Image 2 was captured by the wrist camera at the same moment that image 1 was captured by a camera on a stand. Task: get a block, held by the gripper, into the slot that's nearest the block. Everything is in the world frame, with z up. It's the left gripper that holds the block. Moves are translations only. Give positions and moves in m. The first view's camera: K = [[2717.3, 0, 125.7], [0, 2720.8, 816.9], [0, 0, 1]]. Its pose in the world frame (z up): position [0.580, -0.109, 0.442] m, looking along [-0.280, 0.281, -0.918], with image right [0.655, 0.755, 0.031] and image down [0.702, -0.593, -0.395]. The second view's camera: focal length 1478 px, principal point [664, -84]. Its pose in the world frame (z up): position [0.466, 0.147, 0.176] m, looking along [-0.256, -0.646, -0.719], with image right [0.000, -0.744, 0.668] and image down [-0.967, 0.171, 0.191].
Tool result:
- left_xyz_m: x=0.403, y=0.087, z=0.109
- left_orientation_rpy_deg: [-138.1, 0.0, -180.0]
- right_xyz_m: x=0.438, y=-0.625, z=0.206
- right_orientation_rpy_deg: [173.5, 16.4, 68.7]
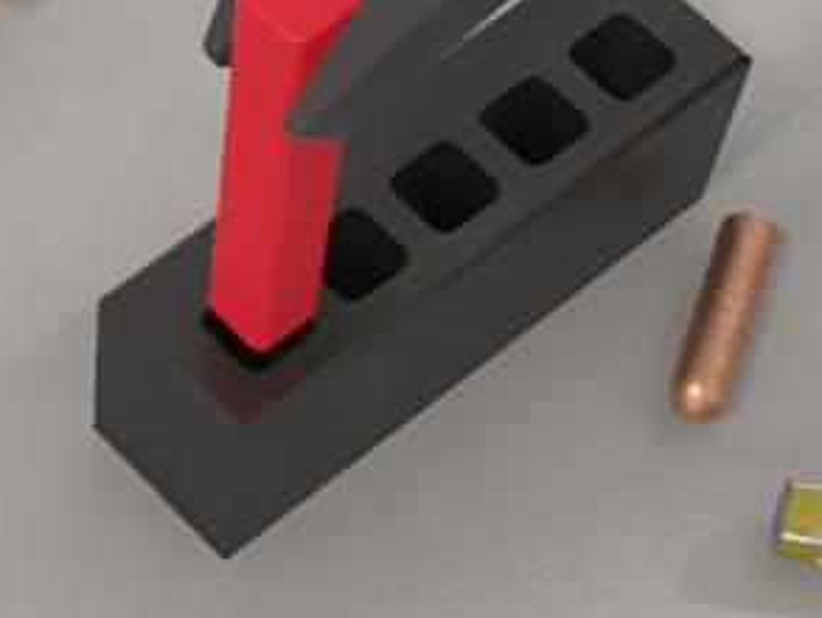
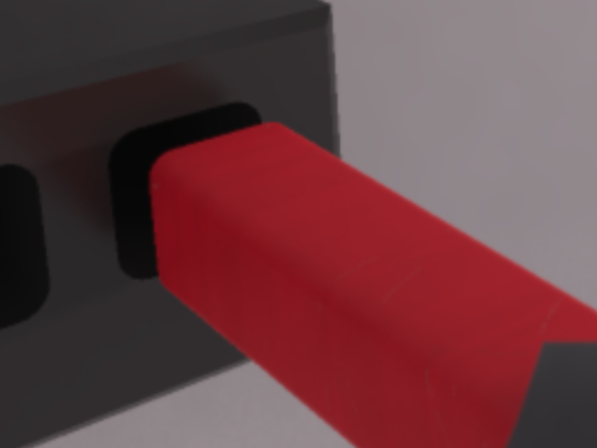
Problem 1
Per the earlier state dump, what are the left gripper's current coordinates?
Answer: x=0.403, y=0.087, z=0.109
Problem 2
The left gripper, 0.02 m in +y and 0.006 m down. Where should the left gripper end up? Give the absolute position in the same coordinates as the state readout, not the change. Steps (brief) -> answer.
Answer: Now at x=0.403, y=0.087, z=0.109
Move by x=0.000, y=0.020, z=-0.006
x: 0.403 + 0.000 = 0.403
y: 0.087 + 0.020 = 0.107
z: 0.109 - 0.006 = 0.103
Answer: x=0.403, y=0.107, z=0.103
